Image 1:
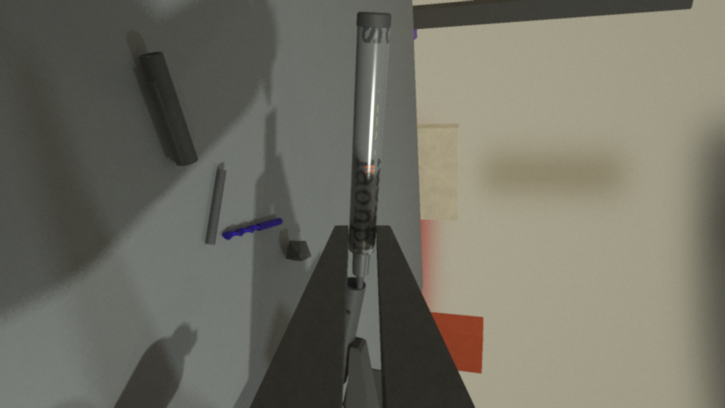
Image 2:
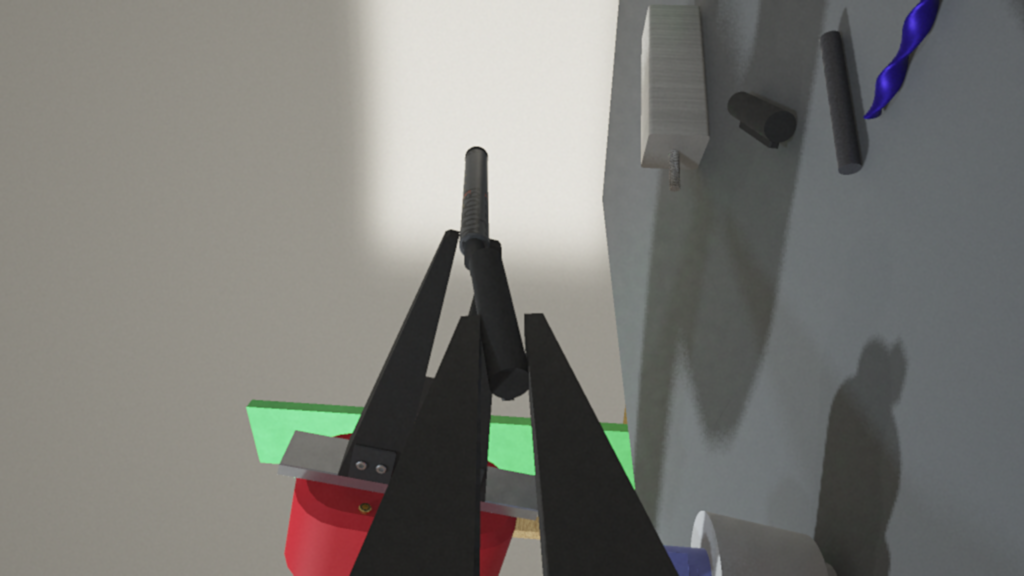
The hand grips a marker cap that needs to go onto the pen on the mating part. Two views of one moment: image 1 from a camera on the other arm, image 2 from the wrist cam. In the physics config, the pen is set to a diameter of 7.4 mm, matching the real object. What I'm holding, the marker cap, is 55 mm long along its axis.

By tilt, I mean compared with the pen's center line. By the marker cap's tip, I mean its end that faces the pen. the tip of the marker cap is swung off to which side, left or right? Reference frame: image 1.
right
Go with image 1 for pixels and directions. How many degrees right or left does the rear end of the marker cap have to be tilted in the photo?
7° right.
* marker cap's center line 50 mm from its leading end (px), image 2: [507, 370]
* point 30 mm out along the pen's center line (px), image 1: [356, 342]
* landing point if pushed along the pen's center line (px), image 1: [354, 277]
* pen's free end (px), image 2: [473, 274]
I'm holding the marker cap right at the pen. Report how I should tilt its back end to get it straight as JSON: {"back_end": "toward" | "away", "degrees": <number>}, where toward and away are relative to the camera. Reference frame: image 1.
{"back_end": "away", "degrees": 2}
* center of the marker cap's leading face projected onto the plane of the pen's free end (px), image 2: [485, 256]
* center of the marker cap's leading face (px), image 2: [485, 261]
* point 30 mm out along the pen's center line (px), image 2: [472, 329]
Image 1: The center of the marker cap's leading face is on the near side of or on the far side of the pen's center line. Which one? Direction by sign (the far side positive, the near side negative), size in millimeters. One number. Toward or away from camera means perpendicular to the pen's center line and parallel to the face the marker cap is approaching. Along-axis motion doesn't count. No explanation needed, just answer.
7
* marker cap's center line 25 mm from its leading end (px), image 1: [345, 328]
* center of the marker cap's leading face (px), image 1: [354, 283]
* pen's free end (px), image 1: [359, 287]
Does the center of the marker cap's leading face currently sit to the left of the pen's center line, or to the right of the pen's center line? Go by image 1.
left
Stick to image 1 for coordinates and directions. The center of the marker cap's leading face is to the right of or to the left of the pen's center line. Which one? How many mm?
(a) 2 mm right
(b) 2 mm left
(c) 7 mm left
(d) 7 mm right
b
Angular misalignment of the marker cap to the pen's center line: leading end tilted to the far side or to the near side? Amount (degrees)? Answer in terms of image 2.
near side, 3 degrees
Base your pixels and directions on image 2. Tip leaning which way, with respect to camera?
Toward the camera.
